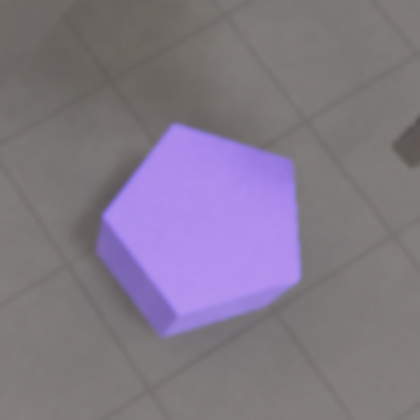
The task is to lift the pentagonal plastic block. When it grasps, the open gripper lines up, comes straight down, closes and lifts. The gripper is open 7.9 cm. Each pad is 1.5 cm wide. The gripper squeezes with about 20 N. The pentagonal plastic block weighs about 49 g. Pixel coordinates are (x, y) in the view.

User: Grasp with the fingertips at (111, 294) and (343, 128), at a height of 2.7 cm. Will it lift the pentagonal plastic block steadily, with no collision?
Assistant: Yes.
